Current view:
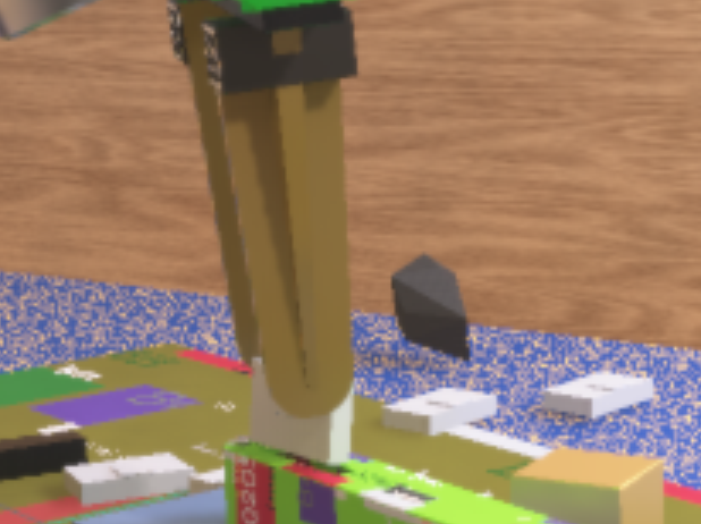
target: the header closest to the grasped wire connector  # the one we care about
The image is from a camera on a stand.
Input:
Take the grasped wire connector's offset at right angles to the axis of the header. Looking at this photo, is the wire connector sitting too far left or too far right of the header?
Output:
It's sitting too far left.
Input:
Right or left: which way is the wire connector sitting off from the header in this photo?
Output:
left
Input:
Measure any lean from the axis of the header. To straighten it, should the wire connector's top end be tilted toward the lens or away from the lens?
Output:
Toward the lens, 5 degrees.
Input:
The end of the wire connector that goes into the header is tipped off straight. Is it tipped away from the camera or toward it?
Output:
toward
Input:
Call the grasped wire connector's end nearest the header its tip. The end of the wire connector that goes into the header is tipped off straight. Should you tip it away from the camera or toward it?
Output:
away
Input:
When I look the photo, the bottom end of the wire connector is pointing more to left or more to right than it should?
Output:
left
